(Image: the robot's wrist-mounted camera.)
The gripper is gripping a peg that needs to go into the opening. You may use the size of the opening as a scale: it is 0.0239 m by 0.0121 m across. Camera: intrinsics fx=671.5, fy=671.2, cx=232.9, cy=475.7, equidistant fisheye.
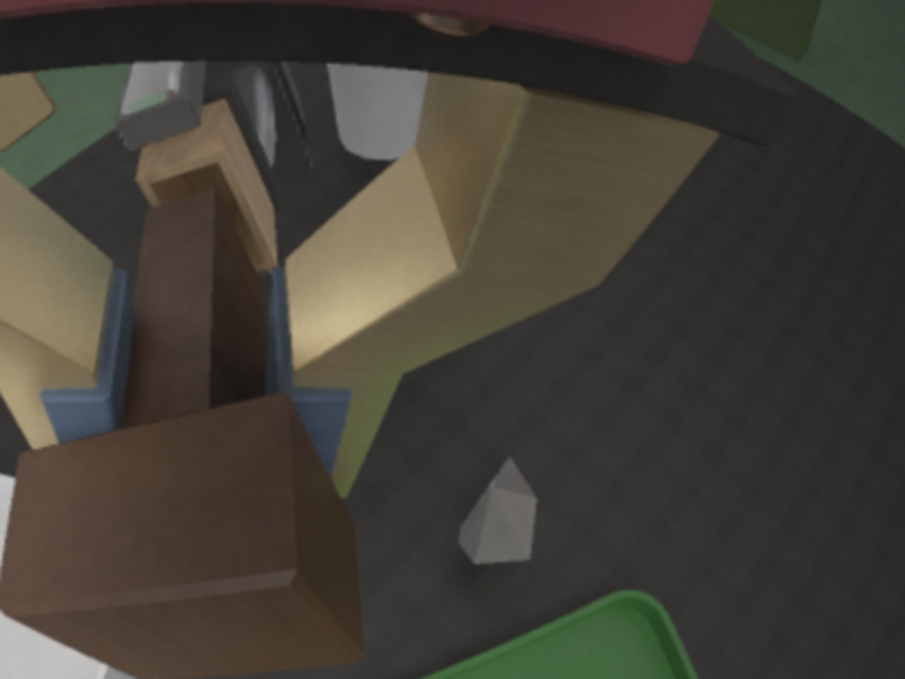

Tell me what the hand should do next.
It's lined up and straight, so slide it straight in.
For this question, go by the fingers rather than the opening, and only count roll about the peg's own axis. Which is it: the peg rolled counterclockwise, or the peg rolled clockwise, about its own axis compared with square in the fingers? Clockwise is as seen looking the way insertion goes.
Counterclockwise
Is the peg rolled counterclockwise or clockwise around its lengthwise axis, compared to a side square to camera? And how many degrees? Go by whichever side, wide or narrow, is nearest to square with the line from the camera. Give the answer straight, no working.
24 degrees counterclockwise
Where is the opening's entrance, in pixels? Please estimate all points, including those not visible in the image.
(210, 224)
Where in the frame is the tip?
(208, 245)
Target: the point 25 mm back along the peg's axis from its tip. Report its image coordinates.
(204, 358)
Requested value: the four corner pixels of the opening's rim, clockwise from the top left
(149, 184), (218, 161), (266, 262), (204, 279)
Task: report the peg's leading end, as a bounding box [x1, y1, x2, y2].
[157, 191, 255, 293]
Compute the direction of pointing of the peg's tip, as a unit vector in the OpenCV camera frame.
[0.00, -0.87, 0.50]
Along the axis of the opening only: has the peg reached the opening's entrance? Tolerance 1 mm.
No
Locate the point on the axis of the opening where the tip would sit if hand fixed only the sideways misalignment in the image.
(209, 244)
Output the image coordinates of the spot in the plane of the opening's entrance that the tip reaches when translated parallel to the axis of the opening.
(209, 225)
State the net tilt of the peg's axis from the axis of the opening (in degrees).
0
